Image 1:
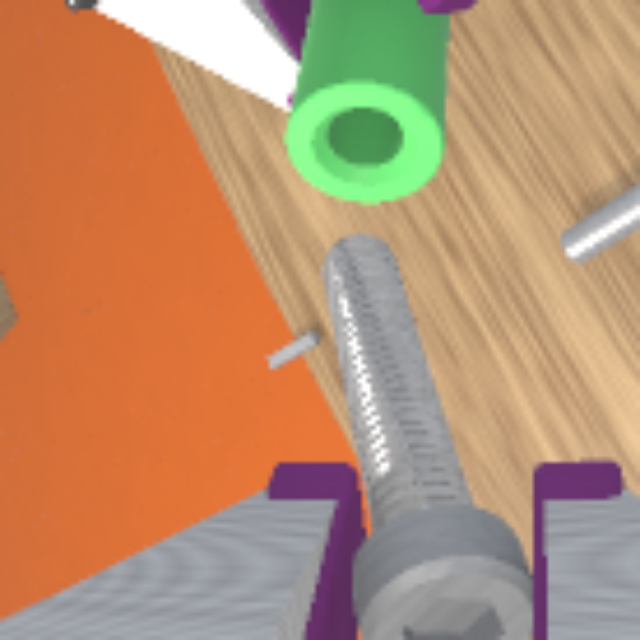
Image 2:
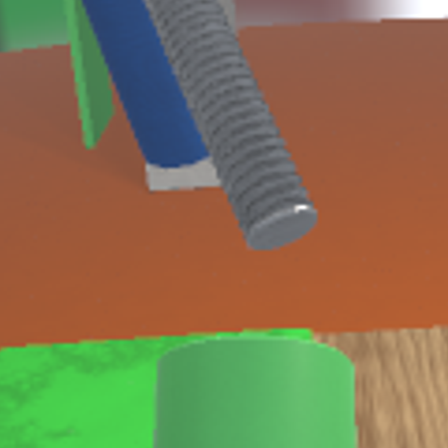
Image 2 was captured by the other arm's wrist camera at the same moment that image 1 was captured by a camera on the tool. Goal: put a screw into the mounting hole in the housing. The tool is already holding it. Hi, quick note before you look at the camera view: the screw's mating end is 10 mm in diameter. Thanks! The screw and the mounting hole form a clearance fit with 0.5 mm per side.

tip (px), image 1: [359, 266]
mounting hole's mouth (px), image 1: [364, 146]
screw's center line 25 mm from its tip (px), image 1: [384, 369]
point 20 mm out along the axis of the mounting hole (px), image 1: [352, 251]
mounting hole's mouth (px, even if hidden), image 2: [255, 366]
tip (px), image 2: [283, 232]
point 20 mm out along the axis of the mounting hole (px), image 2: [257, 210]
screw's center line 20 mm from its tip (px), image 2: [227, 105]
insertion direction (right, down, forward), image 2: [0.02, 0.94, -0.33]
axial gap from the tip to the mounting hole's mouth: 18.5 mm
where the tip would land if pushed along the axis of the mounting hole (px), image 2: [283, 374]
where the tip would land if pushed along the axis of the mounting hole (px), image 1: [369, 170]
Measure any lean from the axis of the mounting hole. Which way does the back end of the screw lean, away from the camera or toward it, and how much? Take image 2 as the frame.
Toward the camera, 3 degrees.
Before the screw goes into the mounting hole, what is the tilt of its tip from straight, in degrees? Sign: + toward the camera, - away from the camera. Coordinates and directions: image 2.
-3°
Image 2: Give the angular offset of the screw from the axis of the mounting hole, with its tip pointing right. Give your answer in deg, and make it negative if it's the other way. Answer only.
23
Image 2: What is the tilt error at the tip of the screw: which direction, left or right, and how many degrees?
Right, 23°
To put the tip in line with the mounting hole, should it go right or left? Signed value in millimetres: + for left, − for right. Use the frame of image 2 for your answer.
3.2
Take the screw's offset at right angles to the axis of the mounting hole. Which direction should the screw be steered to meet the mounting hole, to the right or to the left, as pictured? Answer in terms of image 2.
It should be steered to the left.
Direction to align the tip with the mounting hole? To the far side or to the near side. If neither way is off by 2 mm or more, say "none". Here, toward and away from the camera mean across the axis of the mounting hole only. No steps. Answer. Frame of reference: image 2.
near side
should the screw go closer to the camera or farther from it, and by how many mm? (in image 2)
closer to the camera, 3.0 mm
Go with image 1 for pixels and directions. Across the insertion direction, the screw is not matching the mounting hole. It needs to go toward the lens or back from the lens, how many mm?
Toward the lens, 4.3 mm.
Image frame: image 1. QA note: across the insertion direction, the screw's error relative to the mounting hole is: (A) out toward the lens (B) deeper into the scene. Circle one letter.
B
